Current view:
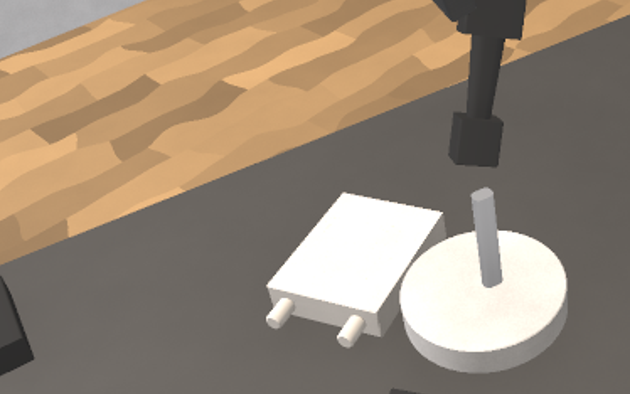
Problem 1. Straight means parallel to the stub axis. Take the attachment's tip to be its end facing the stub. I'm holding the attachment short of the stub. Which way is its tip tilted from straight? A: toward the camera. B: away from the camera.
A
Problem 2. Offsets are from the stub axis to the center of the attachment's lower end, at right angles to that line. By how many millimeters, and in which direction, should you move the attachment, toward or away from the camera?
5.1 mm away from the camera
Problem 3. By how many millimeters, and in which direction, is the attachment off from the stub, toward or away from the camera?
5.1 mm toward the camera
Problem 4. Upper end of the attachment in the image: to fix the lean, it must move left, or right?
left
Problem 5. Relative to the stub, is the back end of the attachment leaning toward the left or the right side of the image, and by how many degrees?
Toward the right side, 14 degrees
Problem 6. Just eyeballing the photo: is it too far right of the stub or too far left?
It's too far left.
